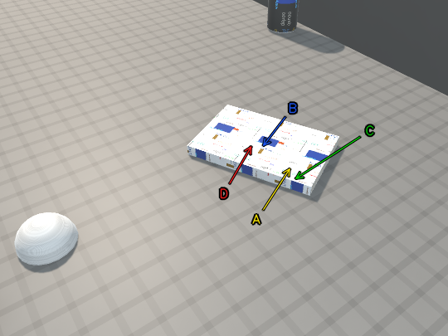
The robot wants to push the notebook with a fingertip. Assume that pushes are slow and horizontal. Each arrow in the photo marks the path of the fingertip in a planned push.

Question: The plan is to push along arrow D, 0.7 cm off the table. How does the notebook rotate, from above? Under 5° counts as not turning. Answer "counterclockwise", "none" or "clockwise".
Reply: clockwise
